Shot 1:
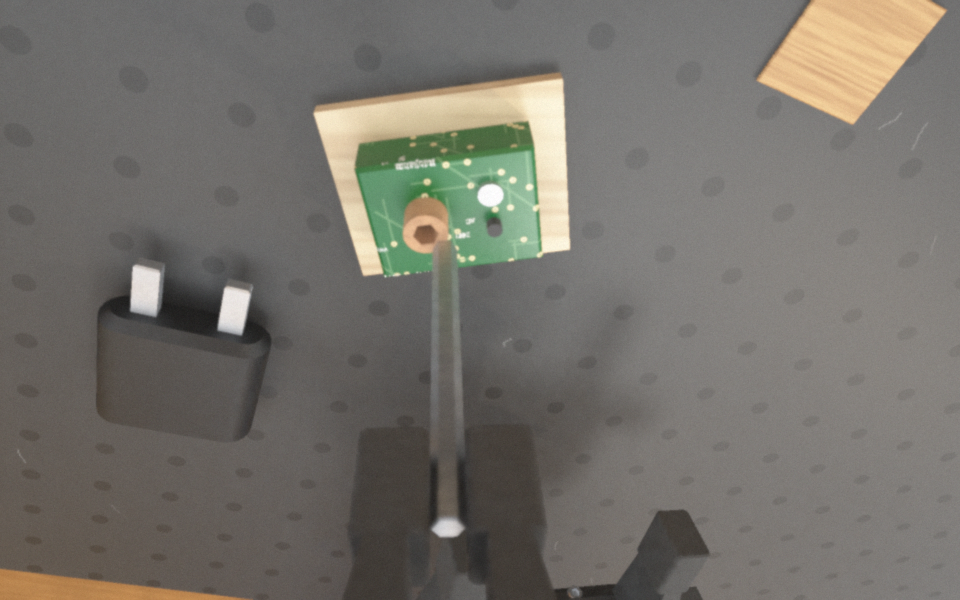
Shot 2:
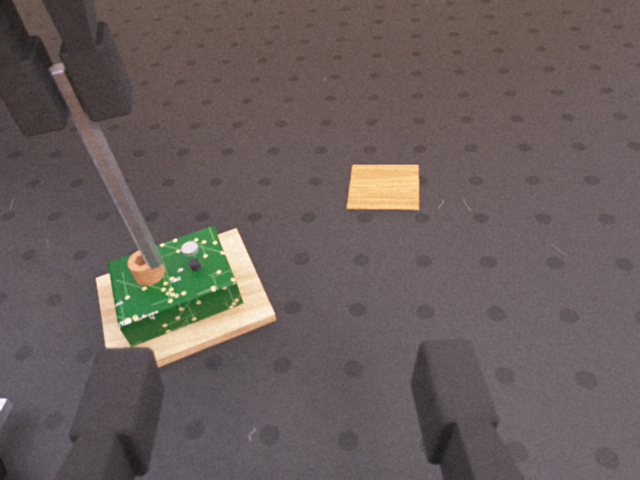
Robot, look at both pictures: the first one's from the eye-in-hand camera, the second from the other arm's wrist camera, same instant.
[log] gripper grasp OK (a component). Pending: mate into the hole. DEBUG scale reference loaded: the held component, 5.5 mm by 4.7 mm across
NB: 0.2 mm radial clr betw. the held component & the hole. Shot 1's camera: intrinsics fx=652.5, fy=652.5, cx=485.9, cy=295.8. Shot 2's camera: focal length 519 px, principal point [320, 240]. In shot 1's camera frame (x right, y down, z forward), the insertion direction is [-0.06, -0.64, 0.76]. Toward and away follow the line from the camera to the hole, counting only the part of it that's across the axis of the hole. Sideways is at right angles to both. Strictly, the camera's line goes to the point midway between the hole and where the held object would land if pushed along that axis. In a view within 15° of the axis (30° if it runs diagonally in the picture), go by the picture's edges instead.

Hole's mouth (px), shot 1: [425, 234]
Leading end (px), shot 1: [444, 248]
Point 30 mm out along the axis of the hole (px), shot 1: [423, 327]
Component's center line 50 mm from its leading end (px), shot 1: [446, 425]
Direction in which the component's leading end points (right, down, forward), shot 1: [-0.06, -0.64, 0.77]
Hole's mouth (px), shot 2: [142, 259]
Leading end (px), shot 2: [155, 263]
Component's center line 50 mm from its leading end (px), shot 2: [91, 135]
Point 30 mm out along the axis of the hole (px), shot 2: [107, 190]
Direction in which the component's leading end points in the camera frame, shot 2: [0.10, 0.70, 0.71]
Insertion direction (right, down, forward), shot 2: [0.10, 0.69, 0.71]
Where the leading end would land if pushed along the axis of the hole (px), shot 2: [155, 264]
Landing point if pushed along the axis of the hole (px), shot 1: [444, 247]
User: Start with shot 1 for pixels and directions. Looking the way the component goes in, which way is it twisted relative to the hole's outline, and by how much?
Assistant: Clockwise, 8°
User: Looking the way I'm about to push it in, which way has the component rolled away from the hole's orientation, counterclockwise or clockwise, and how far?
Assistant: Clockwise, 8°.
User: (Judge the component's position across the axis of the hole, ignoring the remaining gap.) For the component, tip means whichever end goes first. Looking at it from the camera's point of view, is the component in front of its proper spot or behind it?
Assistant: behind
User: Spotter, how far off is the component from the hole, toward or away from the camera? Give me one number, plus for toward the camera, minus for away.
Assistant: -3.5 mm
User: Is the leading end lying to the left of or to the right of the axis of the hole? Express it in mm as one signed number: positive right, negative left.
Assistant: 4.2
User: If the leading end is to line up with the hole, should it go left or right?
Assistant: Left
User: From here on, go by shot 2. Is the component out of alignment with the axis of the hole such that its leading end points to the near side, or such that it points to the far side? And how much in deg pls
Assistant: 0°
